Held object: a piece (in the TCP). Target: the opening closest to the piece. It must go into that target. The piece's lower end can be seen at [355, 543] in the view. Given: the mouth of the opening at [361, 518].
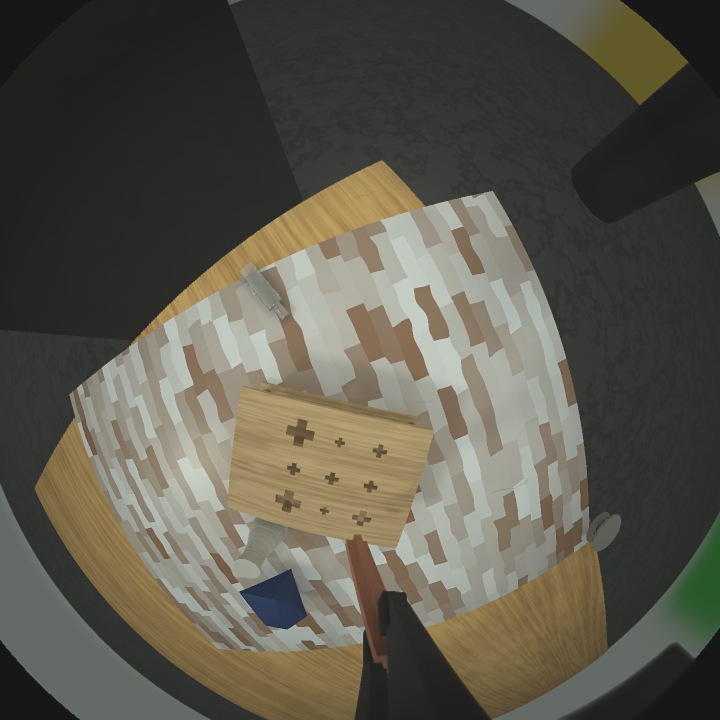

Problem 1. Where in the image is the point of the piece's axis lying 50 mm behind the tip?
[376, 606]
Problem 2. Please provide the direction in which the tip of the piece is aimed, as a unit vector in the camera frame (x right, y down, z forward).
[-0.13, 0.13, 0.98]
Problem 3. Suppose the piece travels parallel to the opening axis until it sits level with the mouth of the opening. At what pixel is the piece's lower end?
[356, 521]
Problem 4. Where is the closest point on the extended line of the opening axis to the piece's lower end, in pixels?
[361, 540]
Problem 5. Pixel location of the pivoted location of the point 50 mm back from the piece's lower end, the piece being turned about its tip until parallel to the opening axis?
[353, 619]
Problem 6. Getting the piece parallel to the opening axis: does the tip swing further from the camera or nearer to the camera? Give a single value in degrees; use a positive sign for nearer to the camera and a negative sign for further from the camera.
8
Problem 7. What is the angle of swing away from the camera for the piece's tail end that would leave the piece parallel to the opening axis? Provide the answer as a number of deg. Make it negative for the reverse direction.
8
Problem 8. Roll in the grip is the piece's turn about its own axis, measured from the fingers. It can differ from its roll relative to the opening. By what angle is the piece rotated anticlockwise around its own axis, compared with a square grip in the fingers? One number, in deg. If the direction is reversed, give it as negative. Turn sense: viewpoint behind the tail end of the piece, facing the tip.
2
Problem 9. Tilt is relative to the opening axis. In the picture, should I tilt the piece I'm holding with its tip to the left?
No
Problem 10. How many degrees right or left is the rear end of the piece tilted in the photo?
9° right.
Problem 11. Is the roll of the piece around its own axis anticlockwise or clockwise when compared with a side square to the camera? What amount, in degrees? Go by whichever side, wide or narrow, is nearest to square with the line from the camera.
Clockwise, 23°
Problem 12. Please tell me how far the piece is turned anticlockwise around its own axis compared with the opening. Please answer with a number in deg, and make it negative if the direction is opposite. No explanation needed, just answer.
3
